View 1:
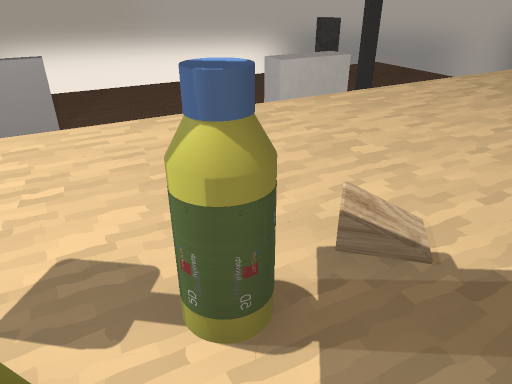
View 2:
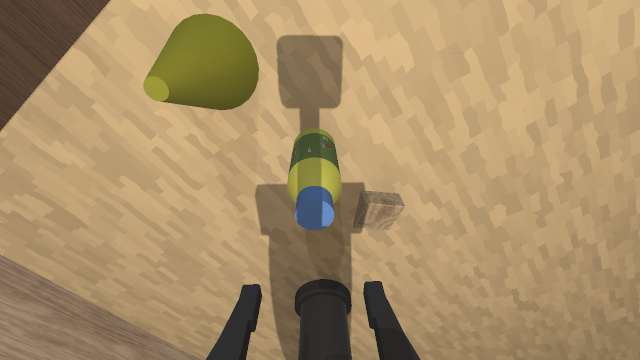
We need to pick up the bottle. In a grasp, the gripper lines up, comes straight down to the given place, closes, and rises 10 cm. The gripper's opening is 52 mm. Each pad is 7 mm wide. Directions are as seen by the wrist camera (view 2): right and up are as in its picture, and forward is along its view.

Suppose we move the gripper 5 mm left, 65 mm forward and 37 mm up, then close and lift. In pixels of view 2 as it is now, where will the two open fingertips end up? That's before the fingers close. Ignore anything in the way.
[273, 204] and [342, 203]

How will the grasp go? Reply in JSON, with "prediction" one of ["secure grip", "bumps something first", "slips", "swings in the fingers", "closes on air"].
{"prediction": "secure grip"}

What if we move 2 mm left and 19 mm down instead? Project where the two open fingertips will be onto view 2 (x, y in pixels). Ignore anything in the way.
[257, 327] and [360, 324]
